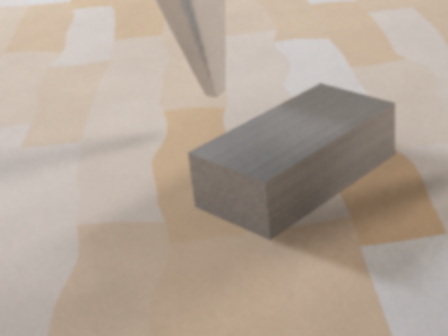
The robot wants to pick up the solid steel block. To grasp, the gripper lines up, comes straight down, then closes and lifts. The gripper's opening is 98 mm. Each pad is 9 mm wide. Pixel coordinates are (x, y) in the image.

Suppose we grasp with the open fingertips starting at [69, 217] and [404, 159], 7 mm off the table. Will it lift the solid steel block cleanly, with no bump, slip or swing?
No.
